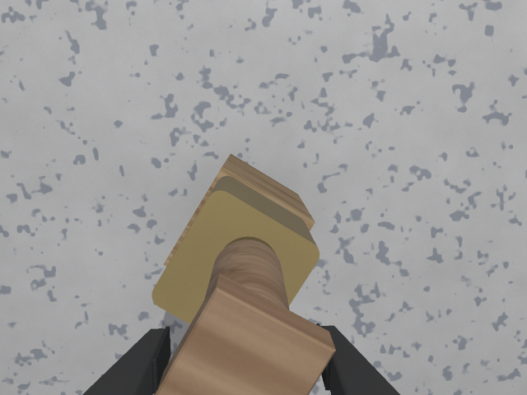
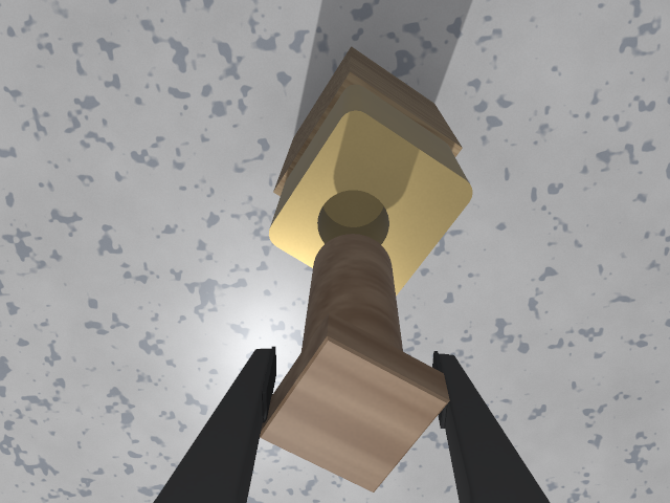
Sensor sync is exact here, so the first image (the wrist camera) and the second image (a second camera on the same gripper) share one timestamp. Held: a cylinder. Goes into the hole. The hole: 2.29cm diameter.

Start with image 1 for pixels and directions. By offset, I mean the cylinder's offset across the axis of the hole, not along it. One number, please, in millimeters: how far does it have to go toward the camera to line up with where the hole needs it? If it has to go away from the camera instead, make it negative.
-4.8 mm
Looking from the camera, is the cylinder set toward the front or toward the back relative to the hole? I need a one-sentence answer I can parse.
It is set toward the front.
